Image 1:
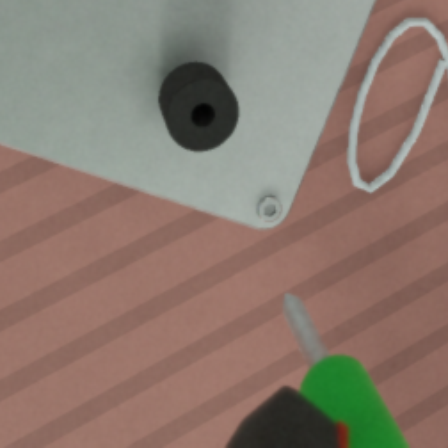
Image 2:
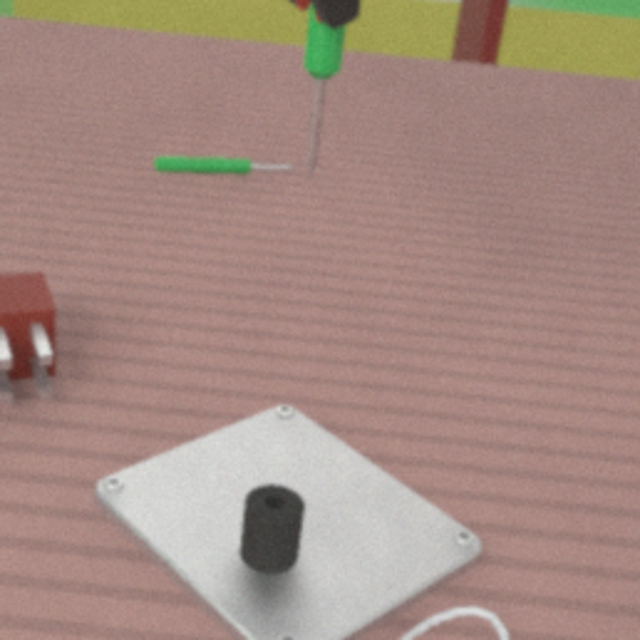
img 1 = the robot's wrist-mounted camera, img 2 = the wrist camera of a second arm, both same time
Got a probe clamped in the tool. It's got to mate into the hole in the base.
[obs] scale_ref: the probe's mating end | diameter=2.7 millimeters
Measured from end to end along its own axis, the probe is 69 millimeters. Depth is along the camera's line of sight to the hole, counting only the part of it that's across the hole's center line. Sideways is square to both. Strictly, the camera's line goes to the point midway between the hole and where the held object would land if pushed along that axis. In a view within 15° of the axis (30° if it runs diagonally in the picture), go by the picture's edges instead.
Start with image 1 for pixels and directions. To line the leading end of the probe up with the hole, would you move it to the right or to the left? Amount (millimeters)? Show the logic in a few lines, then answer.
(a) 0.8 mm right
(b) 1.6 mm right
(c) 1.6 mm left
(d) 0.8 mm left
Tip at [286, 294], hole at [203, 115]
Gap along the axis ≈ 85.8 mm
Pushed straight in, it lands at [199, 118]
Its miss has a component of 4.2 px to the left
Scale that way ≈ 5.09 px/mm
Offset = 4.2 / 5.09 = 0.8 mm
Answer: a
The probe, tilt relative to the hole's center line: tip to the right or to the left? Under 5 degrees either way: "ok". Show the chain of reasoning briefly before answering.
Tip at [286, 294]
30 mm back along its center line: [349, 423]
If it were straight, that would be at [350, 424]
The difference has a component of 0.3 px to the left
At about 10.86 px/mm, that's 0.3 / 10.86 = 0.0 mm
Its rear end leans asin(0.0 / 30) = 0° that way
Answer: ok
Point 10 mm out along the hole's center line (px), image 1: [209, 128]
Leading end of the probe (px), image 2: [309, 179]
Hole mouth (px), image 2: [275, 502]
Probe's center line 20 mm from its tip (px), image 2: [319, 87]
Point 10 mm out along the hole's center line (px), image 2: [278, 469]
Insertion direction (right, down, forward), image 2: [-0.08, 0.88, 0.46]
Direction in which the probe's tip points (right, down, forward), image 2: [-0.08, 0.89, 0.46]
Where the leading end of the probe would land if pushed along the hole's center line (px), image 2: [271, 502]
